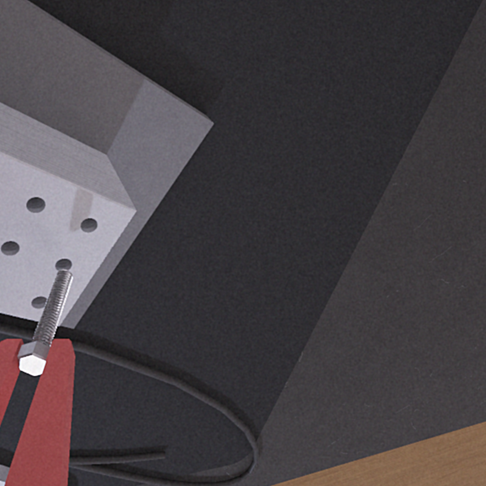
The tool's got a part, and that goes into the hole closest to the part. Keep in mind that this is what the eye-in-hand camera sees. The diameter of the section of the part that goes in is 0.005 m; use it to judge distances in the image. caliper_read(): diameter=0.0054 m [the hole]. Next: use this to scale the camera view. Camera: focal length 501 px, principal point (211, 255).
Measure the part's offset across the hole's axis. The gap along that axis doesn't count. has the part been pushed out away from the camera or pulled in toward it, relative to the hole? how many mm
pulled in toward the camera, 2 mm

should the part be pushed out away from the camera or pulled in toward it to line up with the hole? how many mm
pushed out away from the camera, 2 mm

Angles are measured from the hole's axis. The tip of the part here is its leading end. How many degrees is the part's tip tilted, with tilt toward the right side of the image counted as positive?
22.6°

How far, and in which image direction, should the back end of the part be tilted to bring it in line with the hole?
22.6° to the right

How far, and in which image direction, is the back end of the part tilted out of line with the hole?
22.6° to the left
